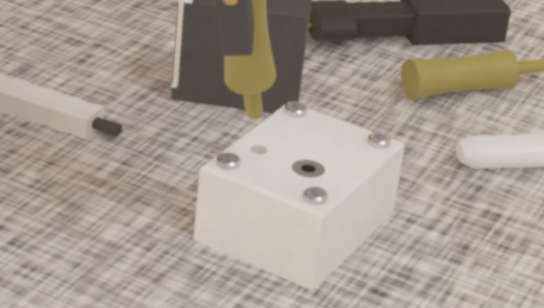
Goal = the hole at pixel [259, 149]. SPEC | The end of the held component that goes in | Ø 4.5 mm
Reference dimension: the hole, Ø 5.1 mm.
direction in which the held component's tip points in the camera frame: [0.12, 0.64, 0.76]

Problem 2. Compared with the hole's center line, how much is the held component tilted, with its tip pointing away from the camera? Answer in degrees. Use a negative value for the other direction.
19

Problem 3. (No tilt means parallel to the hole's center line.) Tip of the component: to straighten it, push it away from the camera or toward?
Toward
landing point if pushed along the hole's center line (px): (249, 158)
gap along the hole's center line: 14.3 mm
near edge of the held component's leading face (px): (253, 119)

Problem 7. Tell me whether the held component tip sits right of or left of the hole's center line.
left

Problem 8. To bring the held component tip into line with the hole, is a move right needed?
yes
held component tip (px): (254, 113)
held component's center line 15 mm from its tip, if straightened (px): (259, 63)

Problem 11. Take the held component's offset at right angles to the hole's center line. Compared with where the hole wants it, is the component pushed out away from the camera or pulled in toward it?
Pulled in
